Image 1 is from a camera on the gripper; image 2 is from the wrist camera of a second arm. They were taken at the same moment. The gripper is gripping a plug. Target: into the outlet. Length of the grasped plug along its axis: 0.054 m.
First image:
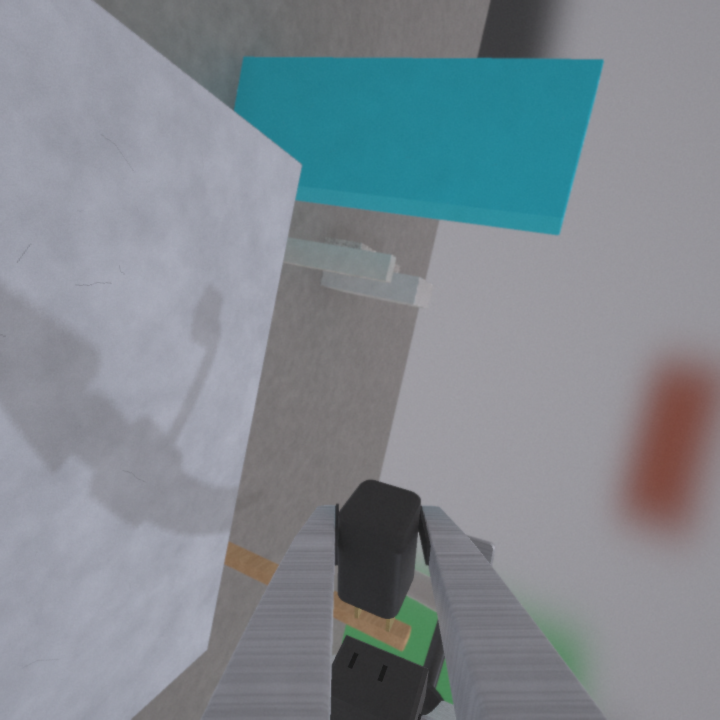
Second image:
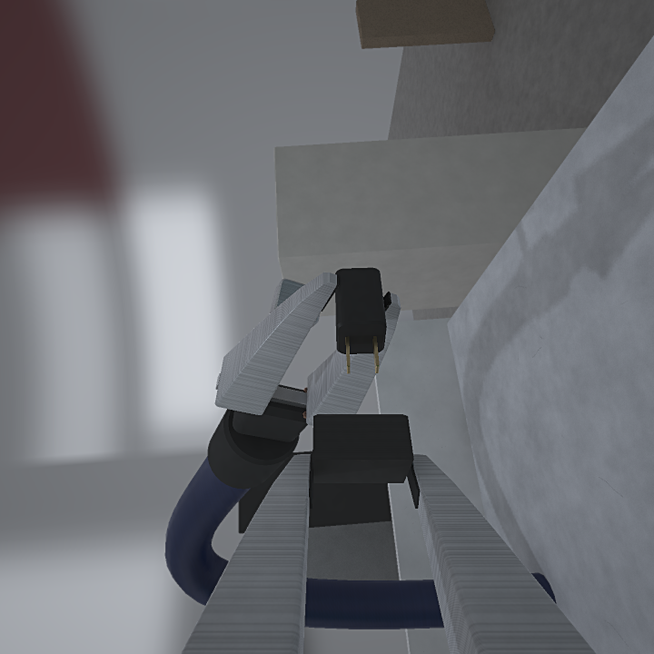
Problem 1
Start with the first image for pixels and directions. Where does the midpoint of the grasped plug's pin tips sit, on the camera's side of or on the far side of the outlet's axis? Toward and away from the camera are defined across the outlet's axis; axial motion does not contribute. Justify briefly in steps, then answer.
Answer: The first image: tip at (374, 618), outlet at (367, 666)
The second image: tip at (362, 370), outlet at (369, 424)
Let g be the gap along the axis, d the offset away from the first image's camera, and s the offset to the right in the first image
s ≈ 1.7 mm
In the first image it looks 15.3 mm out along the axis: 0.57 g + 0.82 d - 0.01 s = 15.3
In the second image it looks 23.4 mm out along the axis: 0.9 g + 0.4 d + 0.18 s = 23.4
Solving: g = 25.1 mm, d = 1.2 mm
=> Far side
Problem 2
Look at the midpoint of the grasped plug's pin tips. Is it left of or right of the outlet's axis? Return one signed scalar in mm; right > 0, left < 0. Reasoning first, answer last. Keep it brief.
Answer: Tip at (374, 618), outlet at (367, 666)
Gap along the axis ≈ 25.1 mm
Pushed straight in, it lands at (372, 663)
Its miss has a component of 4.3 px right
Scale that way ≈ 2.5 px/mm
Offset = 4.3 / 2.5 = 1.7 mm
=> 1.7
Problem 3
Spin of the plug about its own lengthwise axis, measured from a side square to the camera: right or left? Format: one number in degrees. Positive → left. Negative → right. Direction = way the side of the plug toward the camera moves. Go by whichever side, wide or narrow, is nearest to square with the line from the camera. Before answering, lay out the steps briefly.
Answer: Across its tip, its midline runs from (357, 611) to (392, 626)
Square to the camera, that would run from (356, 617) to (393, 620)
So it's rolled about 20° left
=> 20
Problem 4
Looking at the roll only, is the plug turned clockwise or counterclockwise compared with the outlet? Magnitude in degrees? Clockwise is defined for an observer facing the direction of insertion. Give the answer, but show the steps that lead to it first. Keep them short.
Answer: Across its tip, its midline runs from (357, 611) to (392, 626)
Matched to the outlet, that would run from (357, 612) to (392, 625)
So it's rolled about 2° clockwise
=> Clockwise, 2°
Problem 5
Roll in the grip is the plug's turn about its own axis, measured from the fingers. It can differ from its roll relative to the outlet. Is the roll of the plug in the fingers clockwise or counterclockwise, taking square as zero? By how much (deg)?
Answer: Clockwise, 26°
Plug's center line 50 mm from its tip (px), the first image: (380, 512)
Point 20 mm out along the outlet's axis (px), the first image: (369, 631)
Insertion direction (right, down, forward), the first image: [-0.03, 0.93, 0.36]
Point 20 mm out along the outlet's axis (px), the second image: (366, 382)
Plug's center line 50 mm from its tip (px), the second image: (357, 289)
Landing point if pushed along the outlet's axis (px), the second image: (366, 422)
